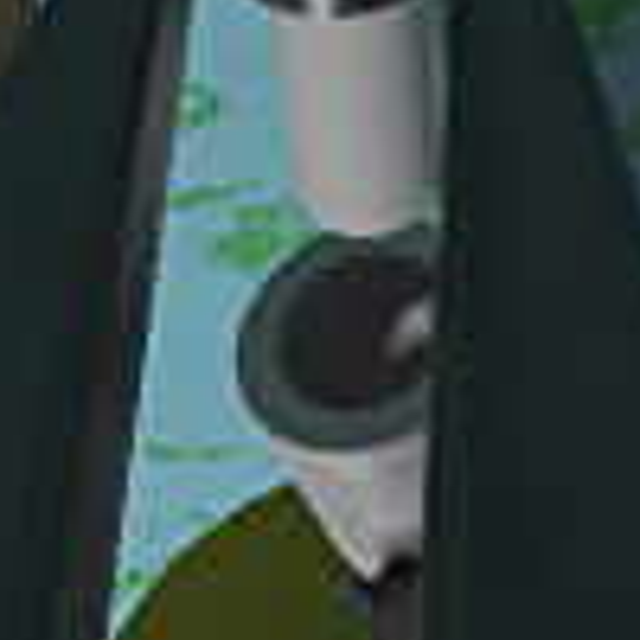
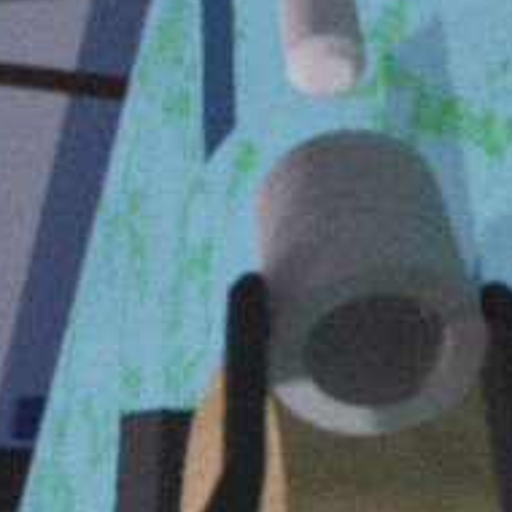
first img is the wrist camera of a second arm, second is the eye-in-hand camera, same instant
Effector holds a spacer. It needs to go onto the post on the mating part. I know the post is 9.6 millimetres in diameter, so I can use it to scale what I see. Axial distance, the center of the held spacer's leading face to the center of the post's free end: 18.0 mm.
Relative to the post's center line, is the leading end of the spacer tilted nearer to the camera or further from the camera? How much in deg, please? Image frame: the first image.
4° further
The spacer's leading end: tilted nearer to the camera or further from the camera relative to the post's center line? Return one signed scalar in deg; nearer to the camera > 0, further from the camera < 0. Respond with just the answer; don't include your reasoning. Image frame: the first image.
-4
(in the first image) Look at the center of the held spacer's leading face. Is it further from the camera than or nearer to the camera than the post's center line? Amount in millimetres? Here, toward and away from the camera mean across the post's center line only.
0 mm
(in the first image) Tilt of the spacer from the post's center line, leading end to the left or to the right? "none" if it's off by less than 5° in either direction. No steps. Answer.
Left
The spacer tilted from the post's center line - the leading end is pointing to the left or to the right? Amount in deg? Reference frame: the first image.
13° left
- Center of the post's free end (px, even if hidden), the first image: (369, 190)
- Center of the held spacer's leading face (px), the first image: (363, 329)
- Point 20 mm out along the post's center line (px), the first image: (386, 344)
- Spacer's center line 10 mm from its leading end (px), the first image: (403, 400)
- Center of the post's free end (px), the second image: (329, 76)
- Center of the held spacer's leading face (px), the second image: (346, 207)
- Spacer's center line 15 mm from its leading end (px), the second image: (367, 303)
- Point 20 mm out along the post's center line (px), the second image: (351, 212)
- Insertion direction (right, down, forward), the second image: [-0.07, -0.64, 0.76]
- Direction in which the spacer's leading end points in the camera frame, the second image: [-0.07, -0.44, 0.90]
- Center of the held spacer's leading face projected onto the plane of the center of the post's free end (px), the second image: (326, 86)
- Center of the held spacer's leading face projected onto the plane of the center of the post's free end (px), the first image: (345, 190)
